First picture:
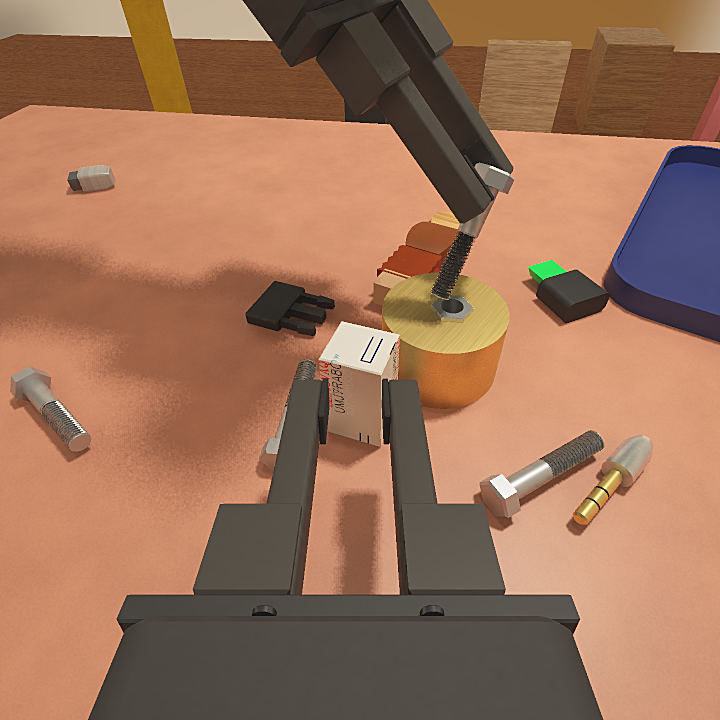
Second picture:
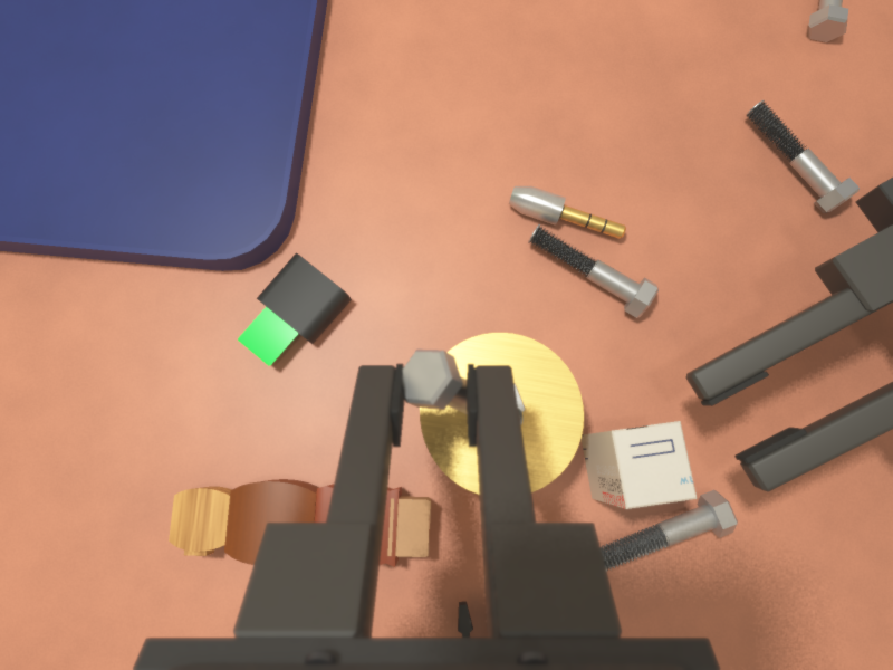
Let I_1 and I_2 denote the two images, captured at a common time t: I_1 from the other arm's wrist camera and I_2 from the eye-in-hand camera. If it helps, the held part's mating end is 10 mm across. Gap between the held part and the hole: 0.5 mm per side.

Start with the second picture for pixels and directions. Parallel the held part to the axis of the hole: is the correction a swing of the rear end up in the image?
No

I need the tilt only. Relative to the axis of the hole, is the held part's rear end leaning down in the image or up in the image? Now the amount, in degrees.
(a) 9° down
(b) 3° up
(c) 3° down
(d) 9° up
d

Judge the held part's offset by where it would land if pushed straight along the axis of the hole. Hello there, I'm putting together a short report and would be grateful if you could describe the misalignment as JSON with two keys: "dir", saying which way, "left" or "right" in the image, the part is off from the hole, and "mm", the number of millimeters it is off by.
{"dir": "right", "mm": 3.8}

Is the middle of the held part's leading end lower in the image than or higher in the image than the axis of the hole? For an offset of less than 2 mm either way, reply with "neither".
Lower

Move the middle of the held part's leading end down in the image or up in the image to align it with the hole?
Up

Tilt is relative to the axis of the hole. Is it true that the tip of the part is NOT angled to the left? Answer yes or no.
yes

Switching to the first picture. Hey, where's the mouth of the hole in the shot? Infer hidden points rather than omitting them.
(452, 306)

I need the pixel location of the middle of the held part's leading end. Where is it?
(439, 295)

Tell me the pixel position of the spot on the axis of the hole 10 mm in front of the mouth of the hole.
(454, 289)

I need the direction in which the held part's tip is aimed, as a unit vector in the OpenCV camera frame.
[-0.35, 0.87, 0.35]

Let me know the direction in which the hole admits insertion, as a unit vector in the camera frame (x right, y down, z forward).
[0.02, 0.70, 0.71]

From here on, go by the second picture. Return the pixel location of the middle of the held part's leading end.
(511, 419)

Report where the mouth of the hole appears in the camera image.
(498, 404)

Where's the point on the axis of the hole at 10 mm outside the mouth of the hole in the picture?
(500, 402)

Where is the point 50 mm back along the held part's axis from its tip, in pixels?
(439, 383)

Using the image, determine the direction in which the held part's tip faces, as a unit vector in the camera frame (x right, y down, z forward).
[0.50, 0.32, 0.80]

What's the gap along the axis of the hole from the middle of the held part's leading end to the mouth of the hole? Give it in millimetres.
6.9 mm

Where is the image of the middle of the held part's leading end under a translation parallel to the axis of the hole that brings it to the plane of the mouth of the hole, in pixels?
(509, 420)

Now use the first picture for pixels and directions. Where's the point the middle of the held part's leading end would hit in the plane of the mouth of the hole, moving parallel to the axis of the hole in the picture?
(438, 307)

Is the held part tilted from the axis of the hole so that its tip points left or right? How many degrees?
Left, 17°

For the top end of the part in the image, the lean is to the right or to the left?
right
